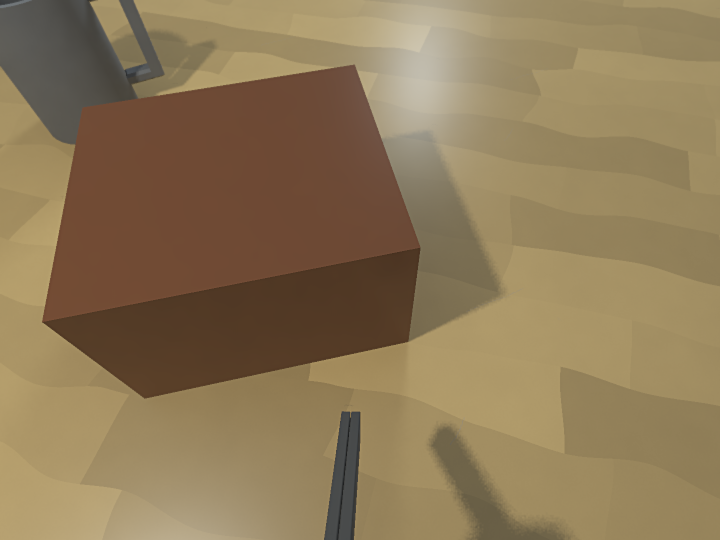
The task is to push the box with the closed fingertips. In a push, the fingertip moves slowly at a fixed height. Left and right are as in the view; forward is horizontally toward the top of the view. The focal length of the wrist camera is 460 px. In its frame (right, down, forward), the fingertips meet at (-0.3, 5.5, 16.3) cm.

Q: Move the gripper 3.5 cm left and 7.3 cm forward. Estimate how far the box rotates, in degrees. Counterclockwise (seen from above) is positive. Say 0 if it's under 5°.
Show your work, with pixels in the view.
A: The push goes from (351, 424) to (273, 257).
In the view, it goes mostly up.
The center of mass is at (251, 229). Projected to the push's height, it's at (239, 195).
The push's line passes through the center of mass.
Pushing up, through the center of mass, slides it with almost no turn.
Answer: 0

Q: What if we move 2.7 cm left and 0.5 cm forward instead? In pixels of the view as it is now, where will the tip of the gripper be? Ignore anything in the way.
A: (276, 410)
